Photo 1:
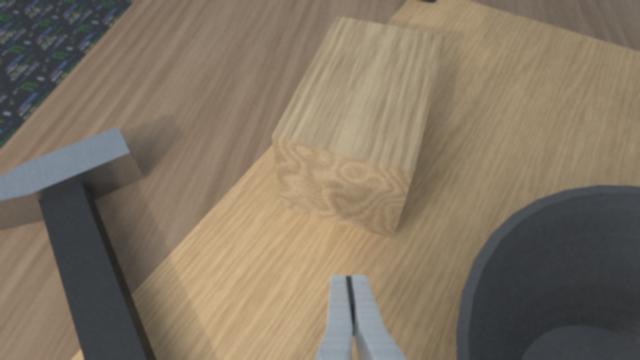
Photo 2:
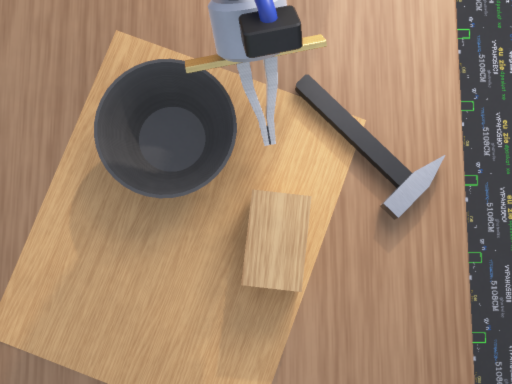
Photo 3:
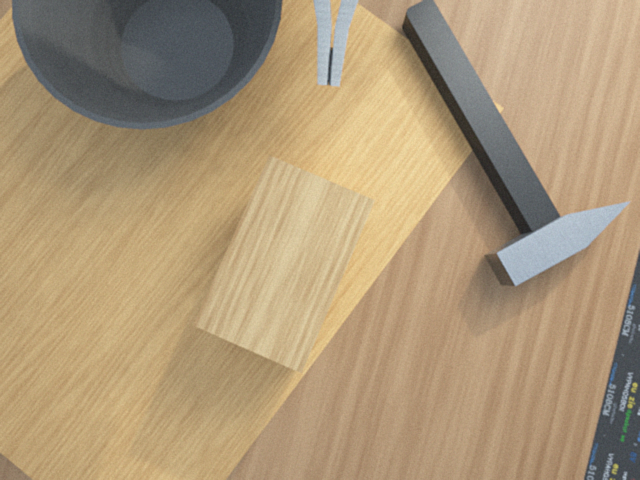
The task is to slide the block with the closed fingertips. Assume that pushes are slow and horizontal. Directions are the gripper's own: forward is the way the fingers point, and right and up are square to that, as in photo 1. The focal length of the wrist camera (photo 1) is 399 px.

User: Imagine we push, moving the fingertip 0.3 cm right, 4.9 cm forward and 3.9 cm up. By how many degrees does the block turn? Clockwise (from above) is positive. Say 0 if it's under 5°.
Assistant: 0
